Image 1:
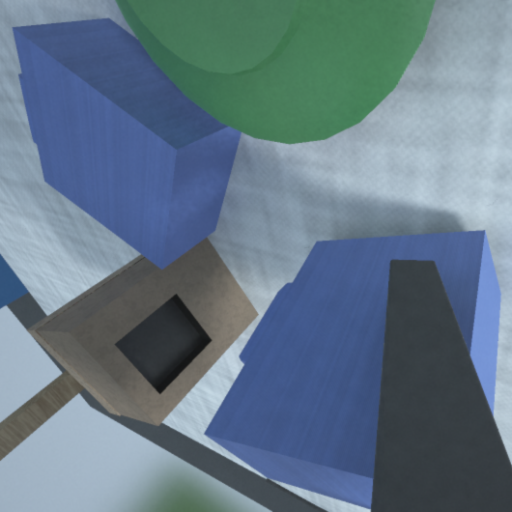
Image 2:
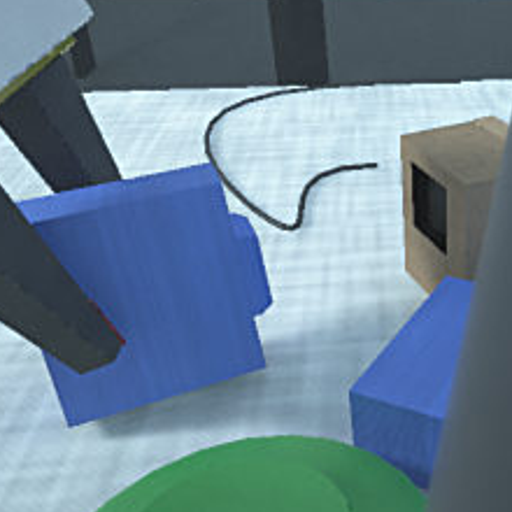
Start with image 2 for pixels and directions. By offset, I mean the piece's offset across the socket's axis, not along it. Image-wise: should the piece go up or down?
Up

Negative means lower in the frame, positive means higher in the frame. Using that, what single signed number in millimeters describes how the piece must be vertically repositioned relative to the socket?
+2.0 mm

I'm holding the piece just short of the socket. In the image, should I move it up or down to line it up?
up

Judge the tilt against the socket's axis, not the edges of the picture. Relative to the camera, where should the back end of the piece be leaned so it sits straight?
Toward the camera

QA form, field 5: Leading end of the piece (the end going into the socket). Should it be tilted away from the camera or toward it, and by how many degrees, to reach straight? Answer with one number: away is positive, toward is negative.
6.7°

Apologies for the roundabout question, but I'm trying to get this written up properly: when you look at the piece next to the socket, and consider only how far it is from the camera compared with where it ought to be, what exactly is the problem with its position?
It's too far from the camera

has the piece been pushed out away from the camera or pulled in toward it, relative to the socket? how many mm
pushed out away from the camera, 0.8 mm

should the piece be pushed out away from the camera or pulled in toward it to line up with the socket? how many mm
pulled in toward the camera, 0.8 mm
